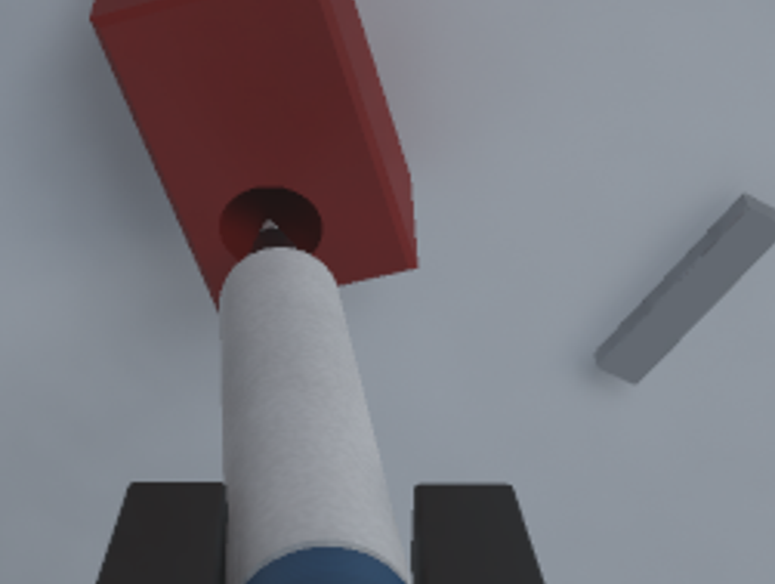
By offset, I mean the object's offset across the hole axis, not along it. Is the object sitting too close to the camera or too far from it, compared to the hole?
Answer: Too close
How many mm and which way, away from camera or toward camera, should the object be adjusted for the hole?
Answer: 3.6 mm away from the camera.
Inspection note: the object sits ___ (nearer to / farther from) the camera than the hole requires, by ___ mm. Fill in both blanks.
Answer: Nearer to, 3.6 mm
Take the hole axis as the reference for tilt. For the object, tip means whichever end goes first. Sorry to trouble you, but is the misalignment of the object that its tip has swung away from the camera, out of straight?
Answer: Yes
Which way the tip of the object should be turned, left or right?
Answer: It should be turned to the right.
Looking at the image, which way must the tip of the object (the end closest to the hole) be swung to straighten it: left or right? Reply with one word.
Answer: right
